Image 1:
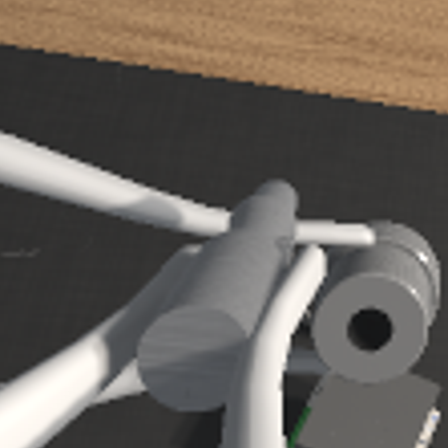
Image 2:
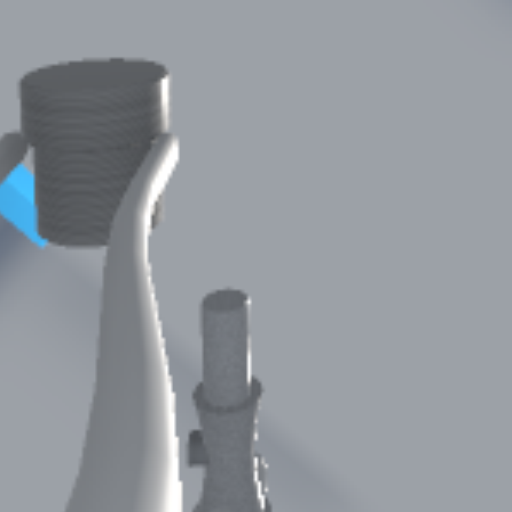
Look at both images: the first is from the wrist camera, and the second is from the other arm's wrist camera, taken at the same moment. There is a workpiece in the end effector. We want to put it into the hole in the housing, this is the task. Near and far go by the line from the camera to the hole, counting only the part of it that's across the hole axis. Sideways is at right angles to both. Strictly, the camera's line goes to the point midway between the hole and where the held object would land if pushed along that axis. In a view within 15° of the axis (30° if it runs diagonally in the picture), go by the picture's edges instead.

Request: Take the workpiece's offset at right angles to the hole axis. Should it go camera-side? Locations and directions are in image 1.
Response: No.

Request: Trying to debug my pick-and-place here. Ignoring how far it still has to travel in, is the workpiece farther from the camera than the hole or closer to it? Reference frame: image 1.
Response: Closer
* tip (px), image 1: (276,200)
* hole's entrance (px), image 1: (370,329)
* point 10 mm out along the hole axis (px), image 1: (365,355)
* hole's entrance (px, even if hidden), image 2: (101,222)
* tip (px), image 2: (224,300)
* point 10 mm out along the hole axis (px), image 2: (103,283)
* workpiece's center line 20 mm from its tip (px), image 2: (229,433)
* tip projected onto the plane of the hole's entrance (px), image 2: (224,268)
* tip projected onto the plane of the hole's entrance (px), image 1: (280,192)

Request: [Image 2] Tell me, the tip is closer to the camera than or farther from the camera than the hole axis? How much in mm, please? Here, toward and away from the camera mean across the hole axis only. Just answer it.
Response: 21 mm closer
